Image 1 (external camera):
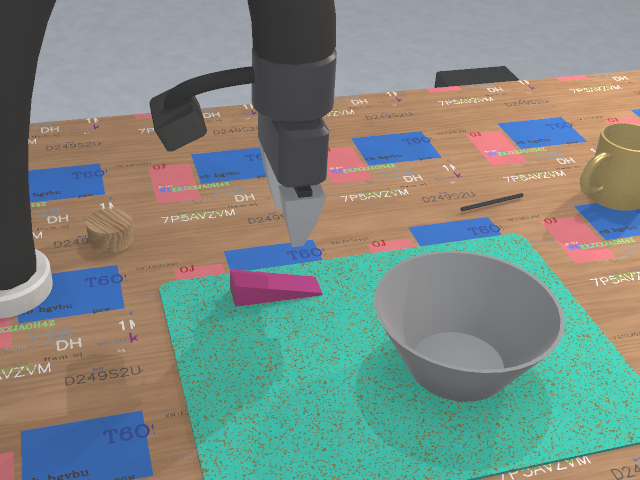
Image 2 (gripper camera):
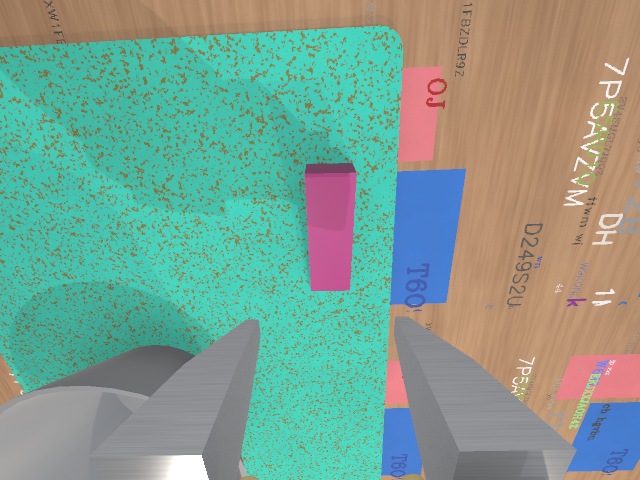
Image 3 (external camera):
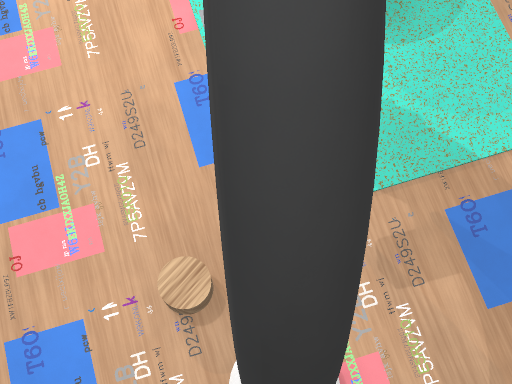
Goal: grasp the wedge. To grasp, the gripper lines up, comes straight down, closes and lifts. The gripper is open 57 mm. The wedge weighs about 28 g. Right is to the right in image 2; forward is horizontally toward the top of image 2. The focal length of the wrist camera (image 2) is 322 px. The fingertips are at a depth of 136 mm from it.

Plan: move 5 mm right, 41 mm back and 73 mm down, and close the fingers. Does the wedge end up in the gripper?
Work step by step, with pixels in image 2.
Open fingertips: (289, 303) and (373, 301)
Their height above the table: 6 mm
Way in: clear.
Between the pads: nothing. They close 14 mm to the side of it.
Answer: No.
